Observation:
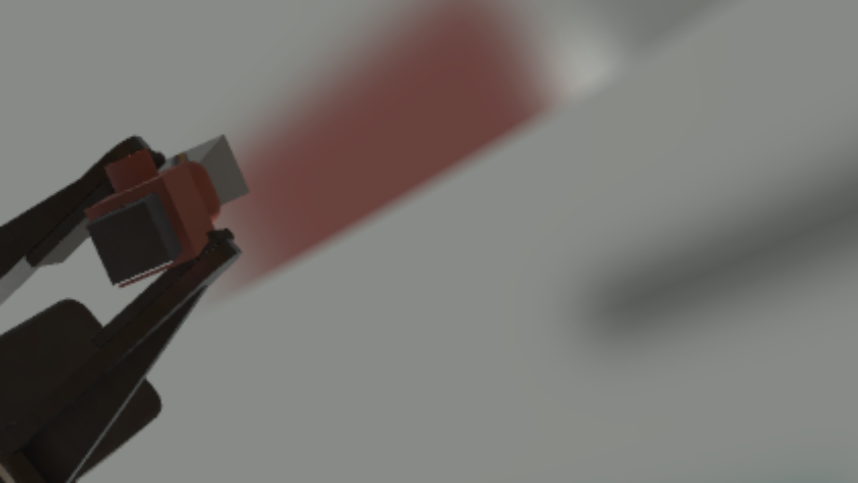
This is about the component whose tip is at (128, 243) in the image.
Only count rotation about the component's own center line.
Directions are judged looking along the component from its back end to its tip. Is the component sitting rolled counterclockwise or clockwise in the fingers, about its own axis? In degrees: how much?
20° counterclockwise
